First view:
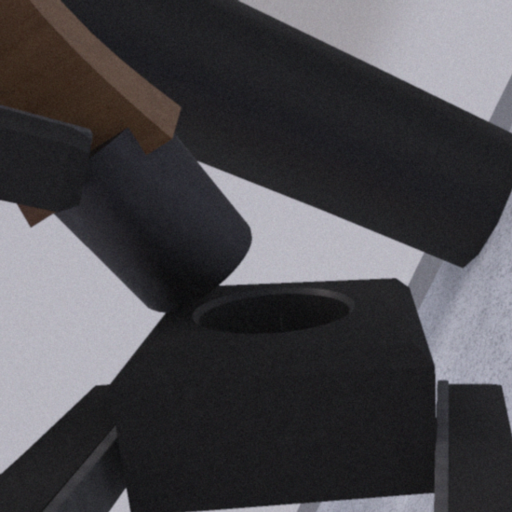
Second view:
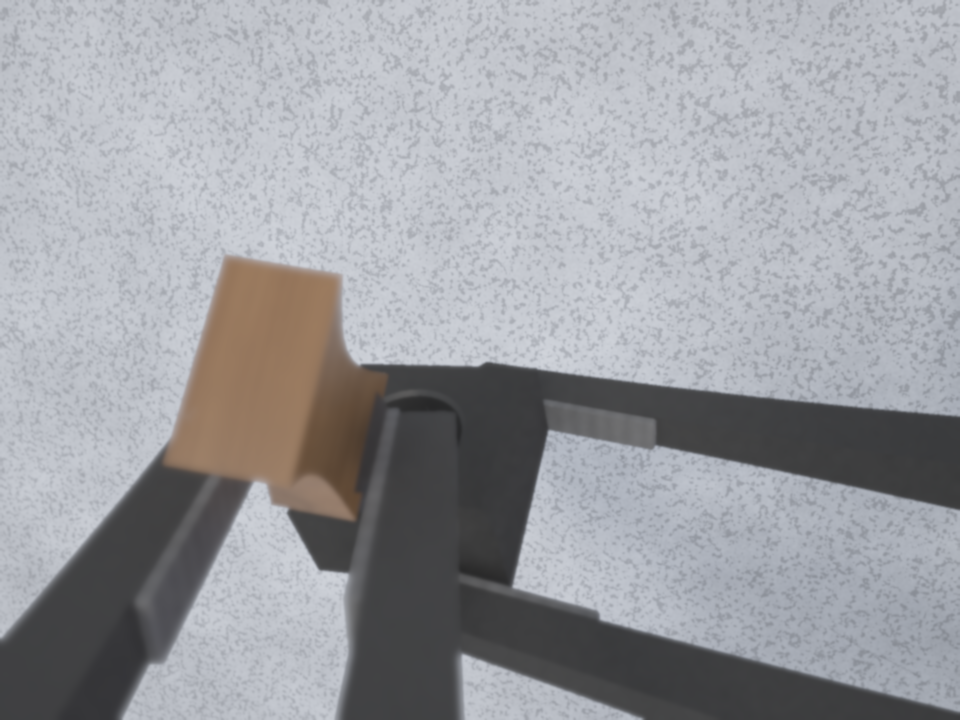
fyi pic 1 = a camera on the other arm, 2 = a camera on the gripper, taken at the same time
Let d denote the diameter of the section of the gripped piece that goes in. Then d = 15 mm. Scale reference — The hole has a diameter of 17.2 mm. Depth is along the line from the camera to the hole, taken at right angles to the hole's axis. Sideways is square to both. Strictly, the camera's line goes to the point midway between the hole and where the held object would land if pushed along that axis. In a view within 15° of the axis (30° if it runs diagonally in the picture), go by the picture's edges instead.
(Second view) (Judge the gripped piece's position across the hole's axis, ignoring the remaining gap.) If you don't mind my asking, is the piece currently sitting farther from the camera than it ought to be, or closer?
closer

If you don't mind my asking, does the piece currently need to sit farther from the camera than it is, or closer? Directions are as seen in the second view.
farther

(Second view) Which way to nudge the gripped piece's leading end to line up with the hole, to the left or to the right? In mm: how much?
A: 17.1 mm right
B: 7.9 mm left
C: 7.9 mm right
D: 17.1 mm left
C

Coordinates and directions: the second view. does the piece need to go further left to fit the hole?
no

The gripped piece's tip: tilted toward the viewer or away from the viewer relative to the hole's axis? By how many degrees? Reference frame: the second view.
34 degrees away
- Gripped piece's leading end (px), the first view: (201, 268)
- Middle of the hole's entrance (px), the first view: (275, 308)
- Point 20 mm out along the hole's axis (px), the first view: (259, 130)
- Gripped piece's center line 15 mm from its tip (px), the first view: (109, 166)
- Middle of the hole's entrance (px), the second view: (403, 434)
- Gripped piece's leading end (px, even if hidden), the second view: (351, 458)
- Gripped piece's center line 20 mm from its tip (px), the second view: (322, 430)
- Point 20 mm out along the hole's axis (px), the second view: (365, 329)
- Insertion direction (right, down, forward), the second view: [0.19, 0.74, 0.65]
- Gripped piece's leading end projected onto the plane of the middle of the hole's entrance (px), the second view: (360, 477)
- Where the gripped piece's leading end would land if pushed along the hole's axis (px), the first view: (206, 302)
